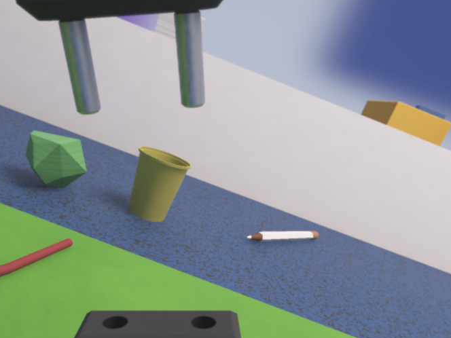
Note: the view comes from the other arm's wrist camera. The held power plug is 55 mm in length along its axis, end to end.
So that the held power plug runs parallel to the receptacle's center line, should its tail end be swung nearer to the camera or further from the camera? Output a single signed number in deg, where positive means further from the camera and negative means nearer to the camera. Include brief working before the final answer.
If it were straight, the held power plug would be seen about 89° from end-on
It's seen about 77° from end-on
Its tail end leans 89 - 77 = 12° nearer to the camera, so its tip points further from the camera
Answer: 12
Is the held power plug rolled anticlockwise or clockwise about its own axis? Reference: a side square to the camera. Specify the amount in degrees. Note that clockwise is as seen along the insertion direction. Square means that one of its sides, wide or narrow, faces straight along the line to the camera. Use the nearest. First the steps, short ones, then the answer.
Across its tip, its midline runs from (78, 113) to (204, 104)
Square to the camera, that would run from (76, 115) to (204, 102)
So it's rolled about 8° clockwise
Answer: 8 degrees clockwise
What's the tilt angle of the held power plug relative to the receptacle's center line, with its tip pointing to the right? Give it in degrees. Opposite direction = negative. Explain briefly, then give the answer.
Tip at (141, 109)
10 mm back along its center line: (133, 49)
If it were straight, that would be at (138, 49)
The difference has a component of 5.0 px to the left
At about 5.87 px/mm, that's 5.0 / 5.87 = 0.9 mm
Its tail end leans asin(0.9 / 10) = 5° that way, so its tip points to the right
Answer: 5
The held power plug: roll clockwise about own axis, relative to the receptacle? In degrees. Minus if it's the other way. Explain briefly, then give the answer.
Across its tip, its midline runs from (78, 113) to (204, 104)
Matched to the receptacle, that would run from (78, 113) to (204, 104)
So it's rolled about 0°
Answer: 0
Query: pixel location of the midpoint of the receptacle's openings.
(159, 322)
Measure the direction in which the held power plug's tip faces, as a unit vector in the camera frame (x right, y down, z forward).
[0.06, 0.86, 0.51]
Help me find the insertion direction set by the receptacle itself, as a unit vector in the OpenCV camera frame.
[0.00, 0.95, 0.32]
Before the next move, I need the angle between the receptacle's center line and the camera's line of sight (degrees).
60
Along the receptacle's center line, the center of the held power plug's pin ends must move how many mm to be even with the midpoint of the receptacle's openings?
43.9 mm
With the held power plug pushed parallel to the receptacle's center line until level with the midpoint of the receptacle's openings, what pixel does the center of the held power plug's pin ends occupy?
(150, 322)
